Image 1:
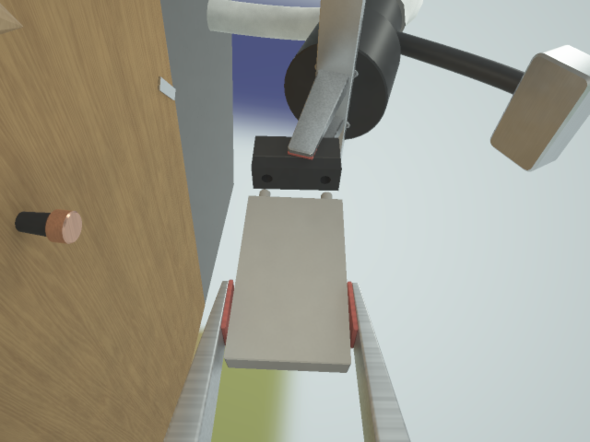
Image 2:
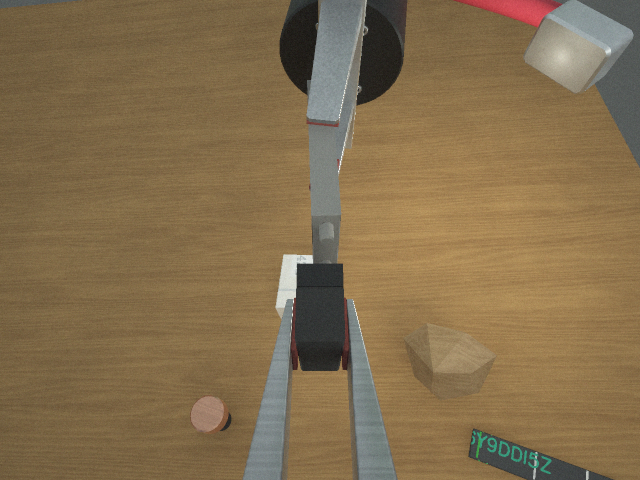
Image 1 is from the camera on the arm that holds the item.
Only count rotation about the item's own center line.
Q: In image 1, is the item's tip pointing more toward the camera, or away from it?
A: away
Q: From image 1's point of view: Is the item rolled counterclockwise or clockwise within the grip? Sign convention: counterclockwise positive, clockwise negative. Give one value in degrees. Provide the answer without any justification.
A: 0.0
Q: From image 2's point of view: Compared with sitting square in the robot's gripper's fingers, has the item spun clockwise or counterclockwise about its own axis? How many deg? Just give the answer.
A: 0.0 deg
